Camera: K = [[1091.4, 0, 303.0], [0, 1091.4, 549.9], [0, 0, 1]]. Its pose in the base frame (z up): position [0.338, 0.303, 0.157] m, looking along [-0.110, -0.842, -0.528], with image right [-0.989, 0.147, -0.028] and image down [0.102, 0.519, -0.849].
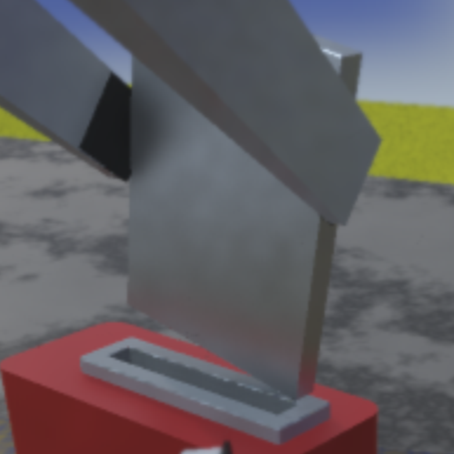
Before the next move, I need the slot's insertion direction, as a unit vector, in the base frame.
[0.00, 0.00, -1.00]
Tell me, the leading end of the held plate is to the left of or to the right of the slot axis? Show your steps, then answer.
Lower end at (216, 346), slot at (198, 378)
Gap along the axis ≈ 5.7 mm
Pushed straight in, it lands at (217, 369)
Its miss has a component of 20.6 px right
Scale that way ≈ 4.2 px/mm
Offset = 20.6 / 4.2 = 4.9 mm
So: Right
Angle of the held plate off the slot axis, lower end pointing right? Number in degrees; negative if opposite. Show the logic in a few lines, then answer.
Lower end at (216, 346)
30 mm back along its center line: (225, 226)
If it were straight, that would be at (206, 219)
The difference has a component of 17.9 px right
At about 4.51 px/mm, that's 17.9 / 4.51 = 4.0 mm
Its tail end leans asin(4.0 / 30) = 8° that way, so its lower end points left
So: -8
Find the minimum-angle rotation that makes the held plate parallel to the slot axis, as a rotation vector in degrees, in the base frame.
[9, 7, 0]
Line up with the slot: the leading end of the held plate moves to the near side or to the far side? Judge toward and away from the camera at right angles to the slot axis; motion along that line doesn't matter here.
Near side
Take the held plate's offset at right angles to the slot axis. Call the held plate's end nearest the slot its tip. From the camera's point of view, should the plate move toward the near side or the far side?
Toward the near side.
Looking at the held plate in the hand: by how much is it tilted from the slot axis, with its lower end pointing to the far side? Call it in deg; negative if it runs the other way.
9
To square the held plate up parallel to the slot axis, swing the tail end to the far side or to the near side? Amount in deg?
Far side, 9°
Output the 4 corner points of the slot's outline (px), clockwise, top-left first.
(107, 355), (129, 346), (298, 403), (277, 414)
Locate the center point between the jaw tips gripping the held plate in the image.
(238, 164)
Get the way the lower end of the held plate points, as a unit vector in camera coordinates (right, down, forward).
[-0.12, 0.76, 0.63]
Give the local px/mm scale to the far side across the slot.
1.6
